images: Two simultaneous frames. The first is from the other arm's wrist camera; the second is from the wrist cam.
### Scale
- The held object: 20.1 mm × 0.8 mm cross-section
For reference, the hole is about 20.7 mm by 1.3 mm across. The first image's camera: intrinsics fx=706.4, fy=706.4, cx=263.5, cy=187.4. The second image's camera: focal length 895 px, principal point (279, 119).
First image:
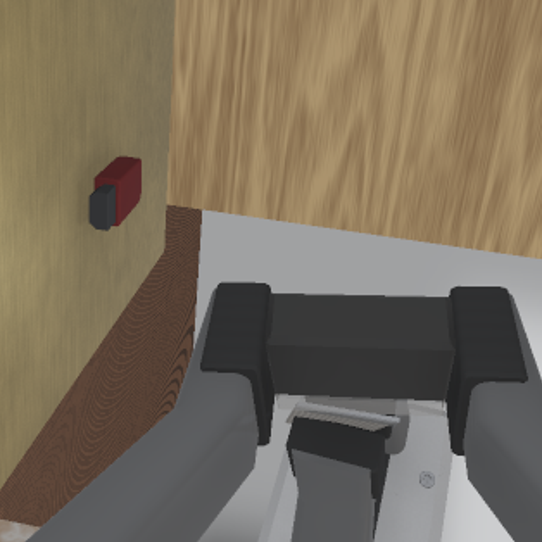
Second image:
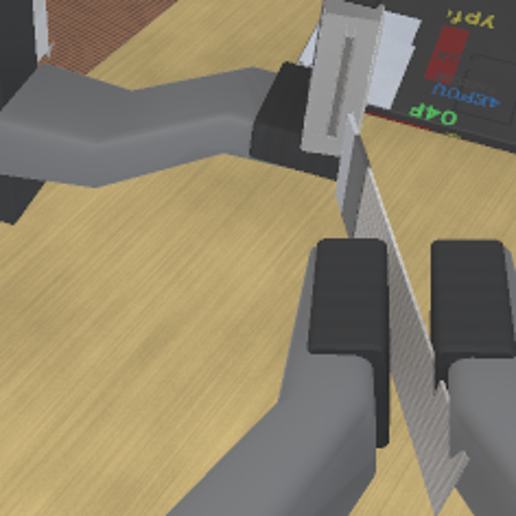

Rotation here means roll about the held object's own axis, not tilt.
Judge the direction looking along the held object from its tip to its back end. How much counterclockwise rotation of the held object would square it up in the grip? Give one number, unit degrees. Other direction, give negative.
-10
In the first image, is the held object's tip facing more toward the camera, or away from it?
toward
